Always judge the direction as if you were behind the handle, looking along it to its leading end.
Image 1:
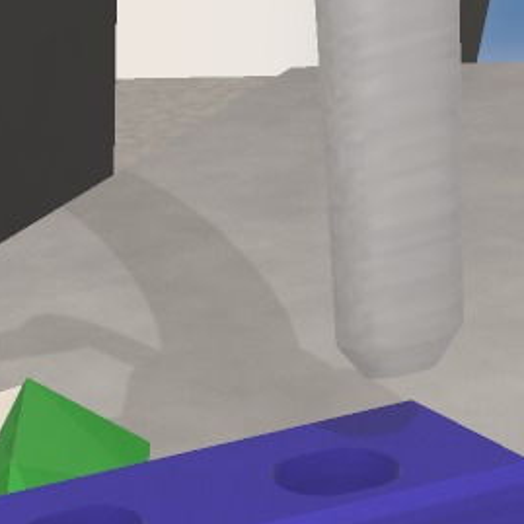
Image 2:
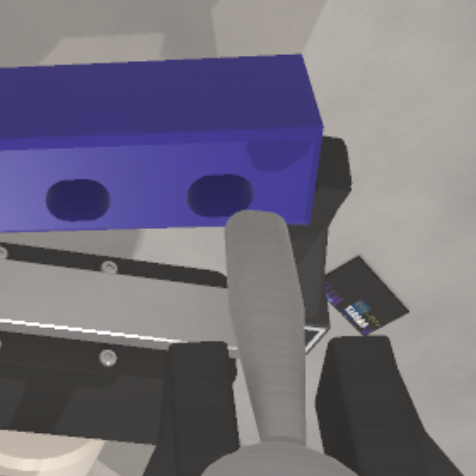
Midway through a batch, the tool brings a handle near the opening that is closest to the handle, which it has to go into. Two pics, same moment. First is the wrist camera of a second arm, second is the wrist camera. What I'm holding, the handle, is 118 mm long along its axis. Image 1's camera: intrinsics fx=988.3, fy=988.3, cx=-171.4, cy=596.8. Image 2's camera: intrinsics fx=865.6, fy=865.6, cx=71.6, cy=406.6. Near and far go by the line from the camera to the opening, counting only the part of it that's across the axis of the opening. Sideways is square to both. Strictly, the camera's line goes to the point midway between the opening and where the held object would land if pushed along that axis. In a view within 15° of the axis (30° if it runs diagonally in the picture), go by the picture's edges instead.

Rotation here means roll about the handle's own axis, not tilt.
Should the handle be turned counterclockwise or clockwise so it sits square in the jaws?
counterclockwise
